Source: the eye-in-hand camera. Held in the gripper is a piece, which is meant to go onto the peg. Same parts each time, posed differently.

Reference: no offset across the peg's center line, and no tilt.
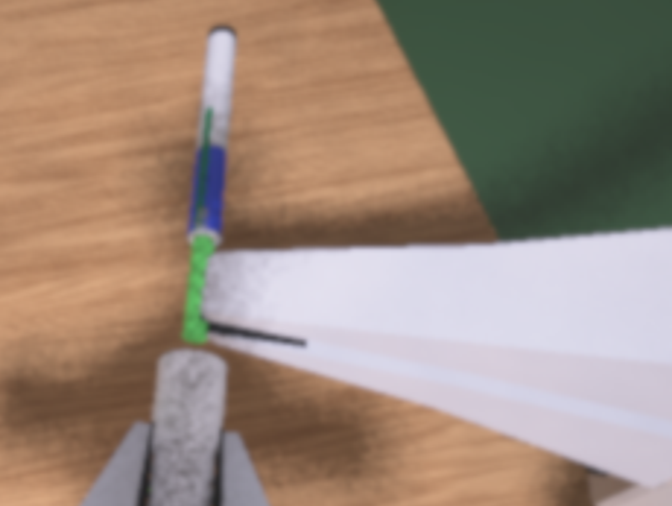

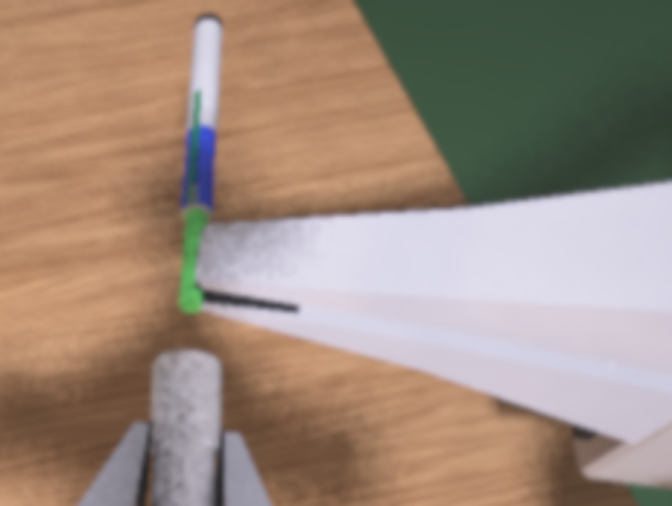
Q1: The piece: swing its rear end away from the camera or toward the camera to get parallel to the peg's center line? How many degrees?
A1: away, 1°

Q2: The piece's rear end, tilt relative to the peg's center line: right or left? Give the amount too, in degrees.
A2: right, 2°

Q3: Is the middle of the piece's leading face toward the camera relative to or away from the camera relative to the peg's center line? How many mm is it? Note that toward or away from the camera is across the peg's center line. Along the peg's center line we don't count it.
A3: away, 0.1 mm
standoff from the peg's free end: 16.6 mm

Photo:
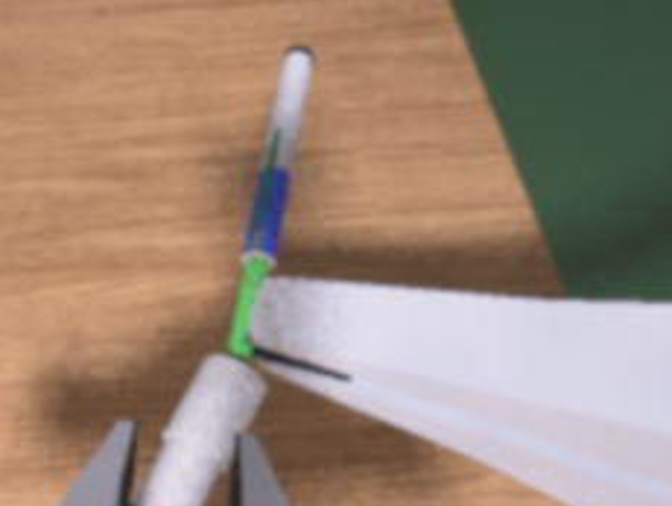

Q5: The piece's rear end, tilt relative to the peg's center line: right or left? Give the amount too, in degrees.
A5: left, 15°

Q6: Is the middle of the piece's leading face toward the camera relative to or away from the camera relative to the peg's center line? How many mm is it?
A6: toward, 2.0 mm
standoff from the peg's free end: 5.0 mm

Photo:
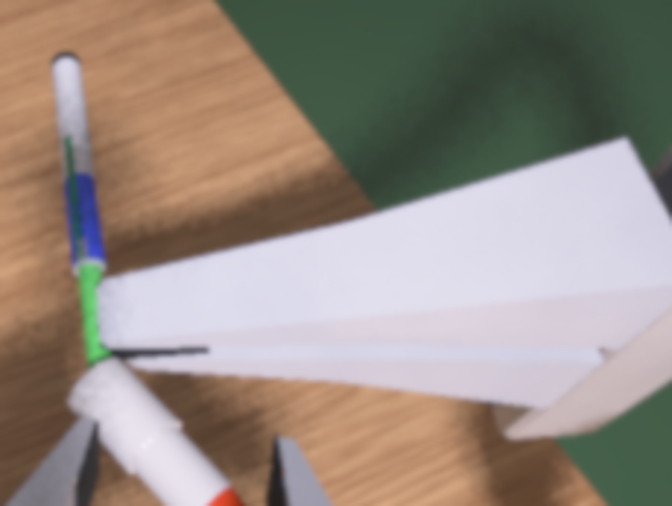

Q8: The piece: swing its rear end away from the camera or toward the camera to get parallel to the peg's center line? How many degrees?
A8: away, 2°

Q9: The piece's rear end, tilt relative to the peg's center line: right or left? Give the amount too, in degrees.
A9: right, 34°

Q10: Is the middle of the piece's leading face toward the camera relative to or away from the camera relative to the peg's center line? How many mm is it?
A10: toward, 1.9 mm
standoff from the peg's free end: 4.5 mm

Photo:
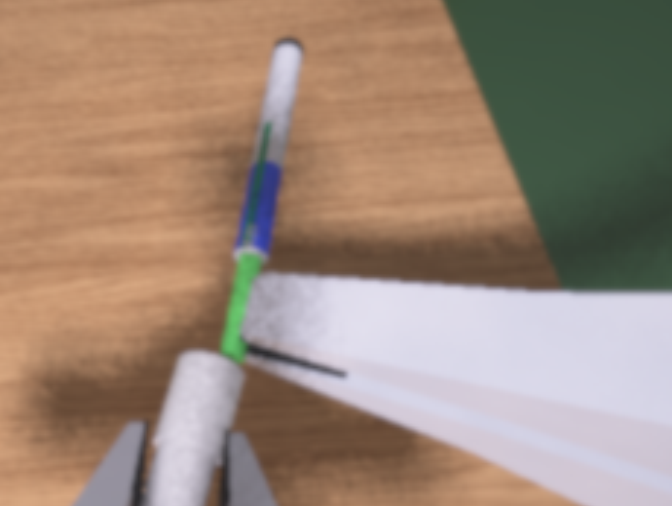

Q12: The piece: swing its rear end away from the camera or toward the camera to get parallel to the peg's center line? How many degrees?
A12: 0°

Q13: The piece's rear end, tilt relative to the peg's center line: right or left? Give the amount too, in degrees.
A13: left, 4°

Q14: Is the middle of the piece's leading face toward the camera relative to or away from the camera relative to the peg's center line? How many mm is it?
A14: away, 0.2 mm
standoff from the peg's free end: 3.4 mm

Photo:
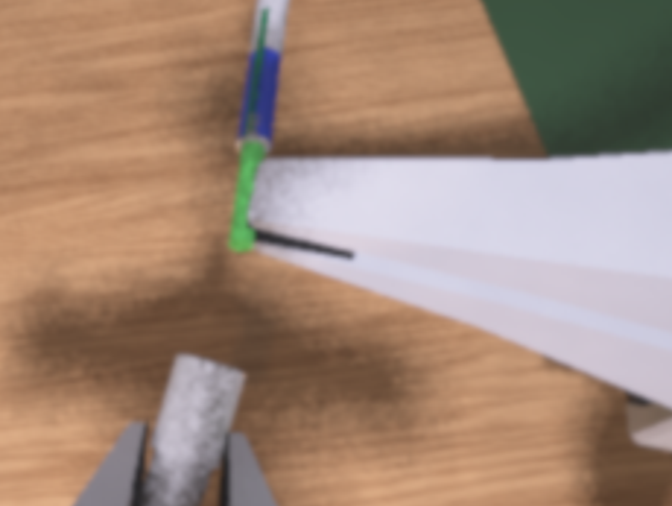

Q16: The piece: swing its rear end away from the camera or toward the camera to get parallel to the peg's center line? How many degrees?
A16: toward, 15°

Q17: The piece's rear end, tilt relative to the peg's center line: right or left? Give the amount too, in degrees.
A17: left, 8°

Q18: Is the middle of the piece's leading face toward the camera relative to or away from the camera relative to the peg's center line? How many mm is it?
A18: away, 2.2 mm
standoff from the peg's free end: 30.8 mm

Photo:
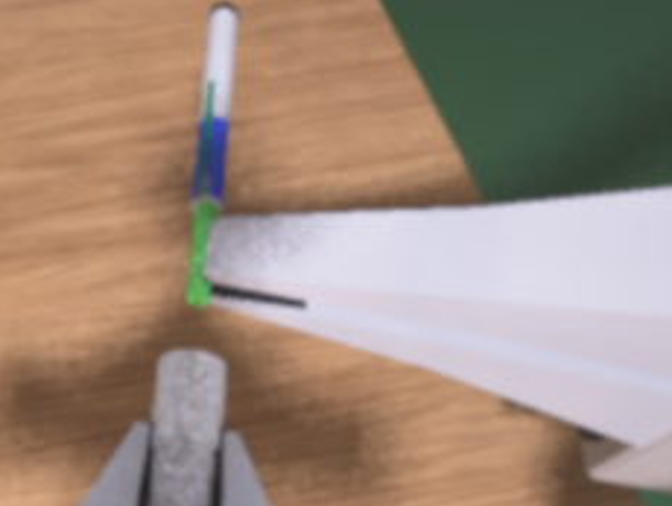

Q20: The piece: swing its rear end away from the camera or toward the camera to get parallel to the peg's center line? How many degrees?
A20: 0°

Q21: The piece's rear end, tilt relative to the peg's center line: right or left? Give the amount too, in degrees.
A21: 0°

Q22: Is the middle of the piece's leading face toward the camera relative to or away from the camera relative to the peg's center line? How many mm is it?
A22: 0.0 mm
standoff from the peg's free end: 18.3 mm

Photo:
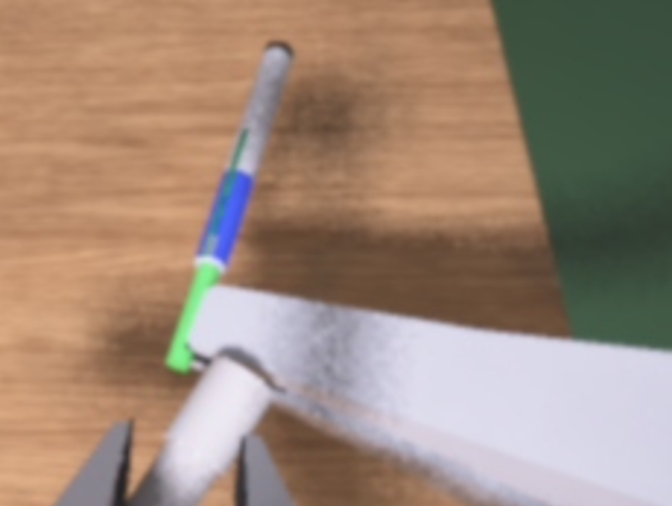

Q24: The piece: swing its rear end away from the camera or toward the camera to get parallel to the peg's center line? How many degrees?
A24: toward, 8°

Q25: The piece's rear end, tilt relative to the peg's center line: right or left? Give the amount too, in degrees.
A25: left, 16°

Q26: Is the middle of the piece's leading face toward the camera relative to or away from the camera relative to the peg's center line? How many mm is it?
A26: toward, 12.8 mm
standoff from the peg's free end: 2.6 mm
